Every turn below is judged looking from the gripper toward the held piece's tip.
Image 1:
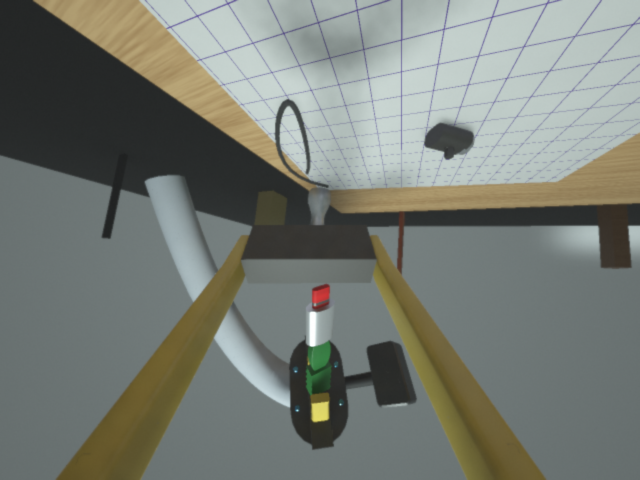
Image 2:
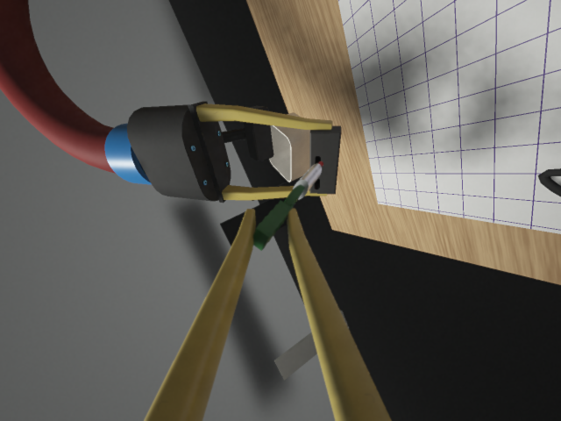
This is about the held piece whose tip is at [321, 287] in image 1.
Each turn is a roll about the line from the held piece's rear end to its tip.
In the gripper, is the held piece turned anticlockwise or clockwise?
Clockwise
